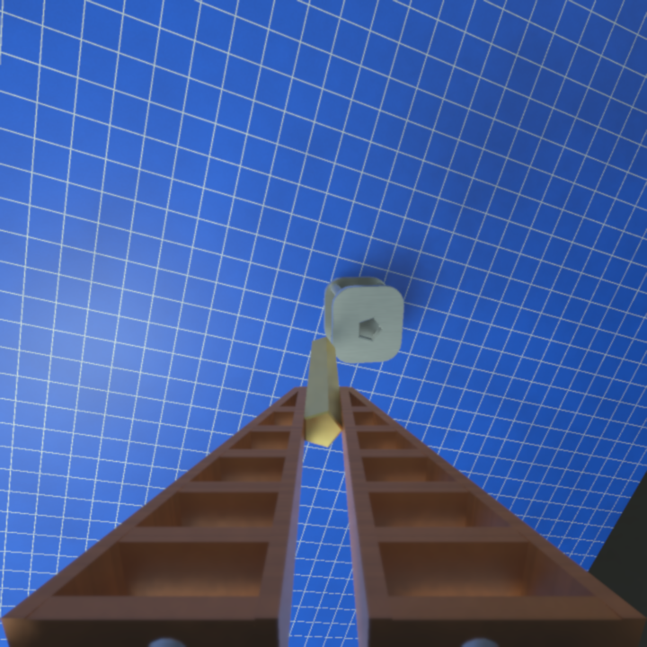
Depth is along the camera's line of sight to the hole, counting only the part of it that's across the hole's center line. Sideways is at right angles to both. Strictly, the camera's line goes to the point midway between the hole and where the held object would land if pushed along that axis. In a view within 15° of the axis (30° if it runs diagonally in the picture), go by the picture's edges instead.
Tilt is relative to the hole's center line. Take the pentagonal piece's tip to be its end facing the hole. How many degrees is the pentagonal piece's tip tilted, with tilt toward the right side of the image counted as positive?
6°
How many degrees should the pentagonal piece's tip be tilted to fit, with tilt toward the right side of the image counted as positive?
-6°
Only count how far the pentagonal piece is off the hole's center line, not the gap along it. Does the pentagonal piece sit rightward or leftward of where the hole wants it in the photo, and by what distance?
Leftward, 25 mm
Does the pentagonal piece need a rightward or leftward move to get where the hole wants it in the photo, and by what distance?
Rightward, 25 mm
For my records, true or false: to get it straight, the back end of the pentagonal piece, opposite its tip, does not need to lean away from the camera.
False
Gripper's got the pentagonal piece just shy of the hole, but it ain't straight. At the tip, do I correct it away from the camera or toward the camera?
Toward
